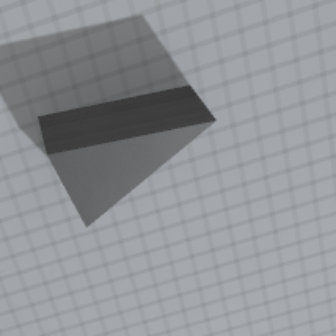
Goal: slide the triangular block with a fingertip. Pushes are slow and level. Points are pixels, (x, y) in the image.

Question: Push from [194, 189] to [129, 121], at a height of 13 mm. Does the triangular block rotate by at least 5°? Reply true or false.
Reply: true
